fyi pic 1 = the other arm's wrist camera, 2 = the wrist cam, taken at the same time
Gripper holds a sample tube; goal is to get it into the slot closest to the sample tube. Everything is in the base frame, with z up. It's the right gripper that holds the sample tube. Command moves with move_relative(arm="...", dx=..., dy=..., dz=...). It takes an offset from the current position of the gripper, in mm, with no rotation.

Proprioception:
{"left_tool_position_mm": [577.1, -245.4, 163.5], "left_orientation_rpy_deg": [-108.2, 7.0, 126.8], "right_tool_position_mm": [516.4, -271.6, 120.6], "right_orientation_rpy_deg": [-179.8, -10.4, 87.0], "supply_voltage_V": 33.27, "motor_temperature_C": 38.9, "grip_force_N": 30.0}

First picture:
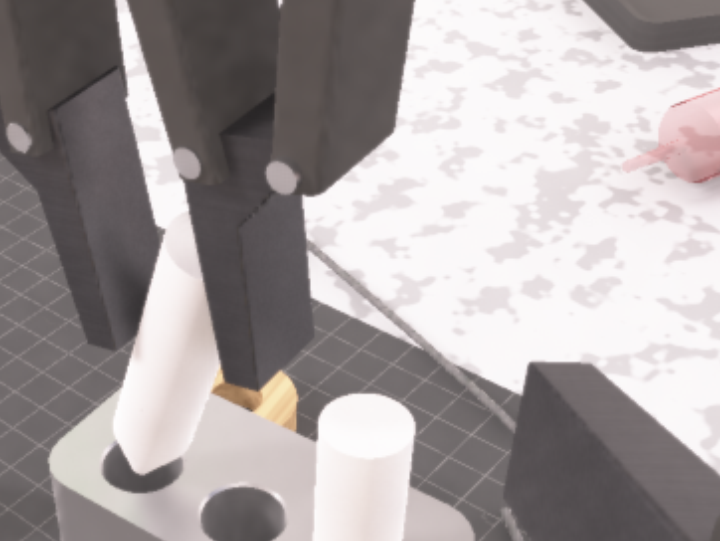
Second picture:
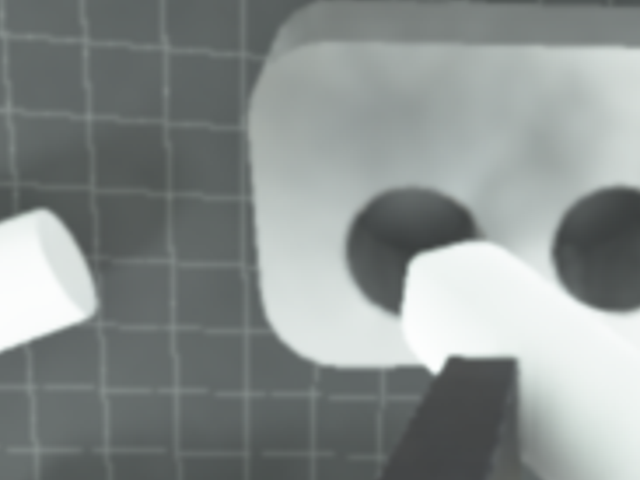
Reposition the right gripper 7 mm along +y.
move_relative(arm="right", dx=0.0, dy=7.0, dz=0.0)
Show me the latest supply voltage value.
33.27 V
